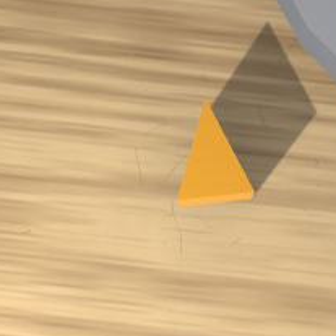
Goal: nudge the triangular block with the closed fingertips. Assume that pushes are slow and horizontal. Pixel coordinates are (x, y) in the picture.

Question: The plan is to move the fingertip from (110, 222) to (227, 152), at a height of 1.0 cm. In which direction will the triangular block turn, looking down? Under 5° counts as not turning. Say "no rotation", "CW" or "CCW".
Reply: no rotation
